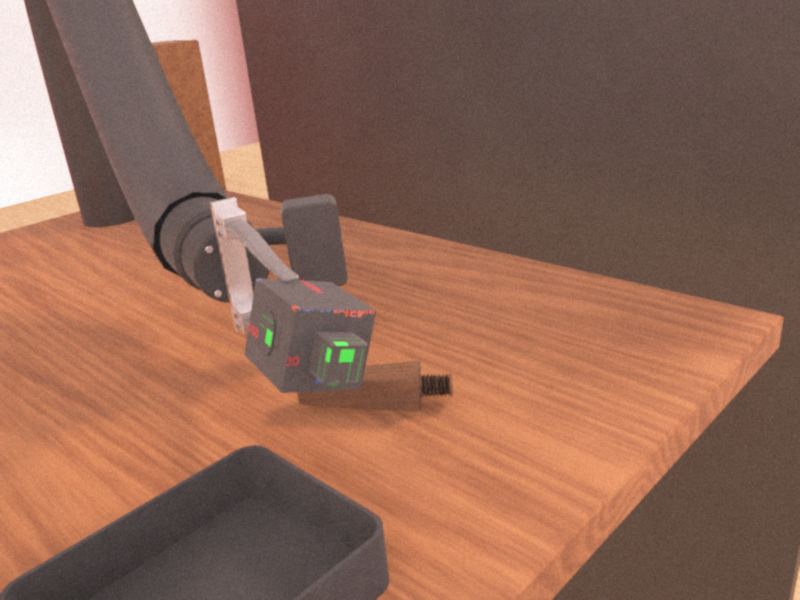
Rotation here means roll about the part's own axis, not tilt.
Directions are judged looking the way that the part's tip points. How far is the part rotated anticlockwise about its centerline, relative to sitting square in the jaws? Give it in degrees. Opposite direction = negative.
19.1

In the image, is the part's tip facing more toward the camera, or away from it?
Toward

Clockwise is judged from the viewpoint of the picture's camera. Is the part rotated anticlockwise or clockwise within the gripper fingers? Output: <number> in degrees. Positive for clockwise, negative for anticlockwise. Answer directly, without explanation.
19.1
